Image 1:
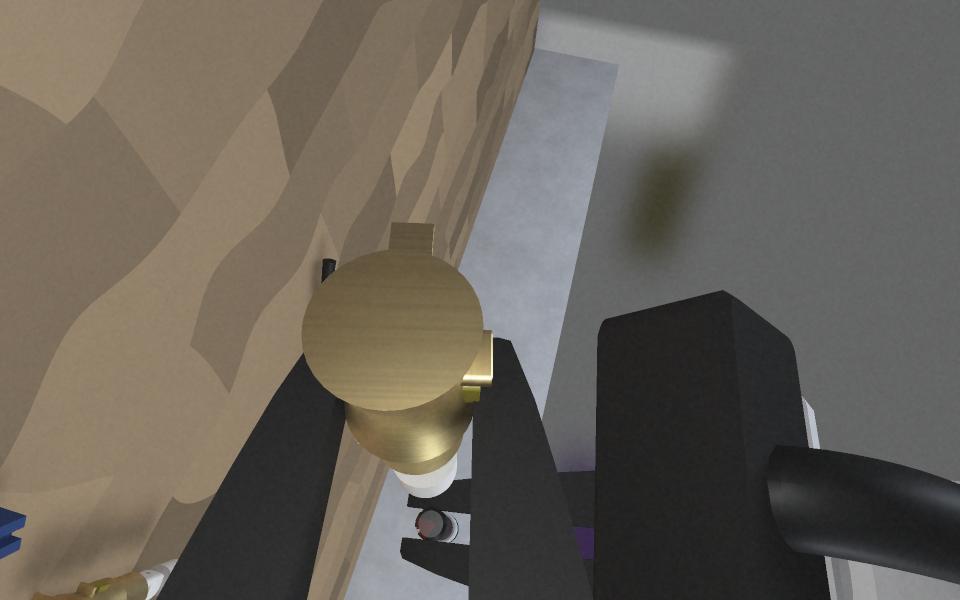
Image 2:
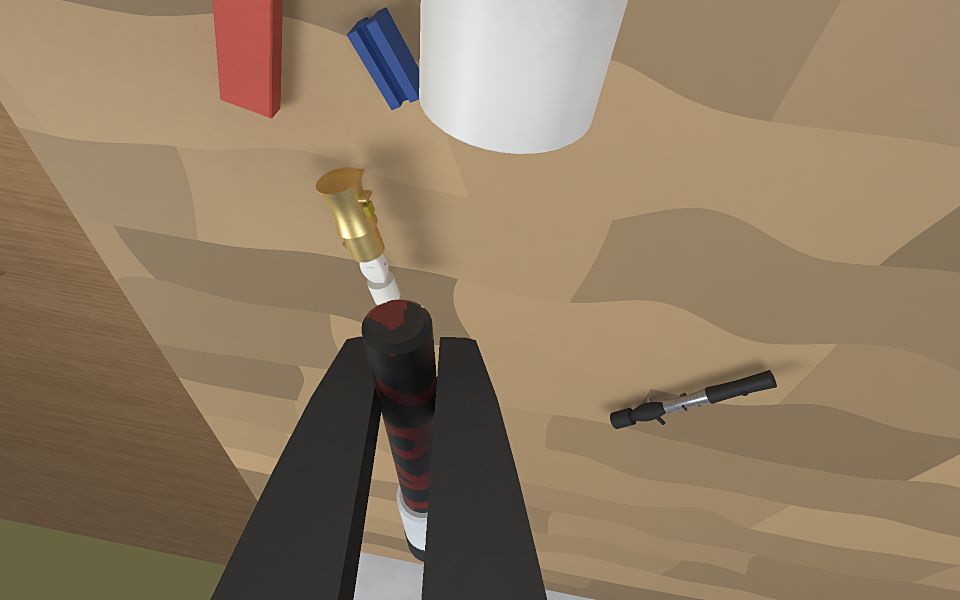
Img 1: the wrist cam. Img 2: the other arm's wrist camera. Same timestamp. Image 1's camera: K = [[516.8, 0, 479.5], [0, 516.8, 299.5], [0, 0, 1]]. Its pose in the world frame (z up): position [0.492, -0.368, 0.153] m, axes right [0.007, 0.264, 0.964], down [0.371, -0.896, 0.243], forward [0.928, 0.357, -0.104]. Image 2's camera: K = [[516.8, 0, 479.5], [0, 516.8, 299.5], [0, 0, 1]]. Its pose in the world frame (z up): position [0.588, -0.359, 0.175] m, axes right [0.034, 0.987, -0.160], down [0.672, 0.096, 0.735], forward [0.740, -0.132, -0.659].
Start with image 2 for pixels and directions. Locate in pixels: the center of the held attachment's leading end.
(505, 105)
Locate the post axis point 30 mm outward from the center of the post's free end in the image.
(349, 32)
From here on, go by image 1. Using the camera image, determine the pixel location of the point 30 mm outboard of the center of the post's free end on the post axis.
(419, 520)
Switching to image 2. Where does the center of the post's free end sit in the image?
(396, 321)
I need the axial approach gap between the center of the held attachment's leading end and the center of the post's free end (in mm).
25
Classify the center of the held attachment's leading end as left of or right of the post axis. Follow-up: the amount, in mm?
11 mm right
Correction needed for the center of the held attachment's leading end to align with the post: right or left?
left
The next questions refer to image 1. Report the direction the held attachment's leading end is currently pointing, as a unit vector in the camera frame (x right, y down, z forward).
[-0.04, 0.49, 0.87]
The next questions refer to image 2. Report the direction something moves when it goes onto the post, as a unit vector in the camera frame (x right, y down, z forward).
[-0.02, 0.66, 0.75]
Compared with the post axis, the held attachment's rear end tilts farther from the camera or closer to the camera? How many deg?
1° closer
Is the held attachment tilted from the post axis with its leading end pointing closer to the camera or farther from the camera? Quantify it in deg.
1° farther
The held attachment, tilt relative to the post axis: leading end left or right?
left
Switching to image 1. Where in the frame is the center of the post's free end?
(430, 523)
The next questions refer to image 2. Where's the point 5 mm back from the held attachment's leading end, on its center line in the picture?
(516, 36)
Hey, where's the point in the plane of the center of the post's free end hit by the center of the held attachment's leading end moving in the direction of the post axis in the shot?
(493, 317)
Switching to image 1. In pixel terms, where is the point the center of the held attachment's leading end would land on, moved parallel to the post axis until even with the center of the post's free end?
(434, 478)
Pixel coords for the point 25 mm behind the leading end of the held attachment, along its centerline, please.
(419, 434)
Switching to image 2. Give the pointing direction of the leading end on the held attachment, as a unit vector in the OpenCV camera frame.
[-0.11, 0.64, 0.76]
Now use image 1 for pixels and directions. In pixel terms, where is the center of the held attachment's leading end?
(426, 466)
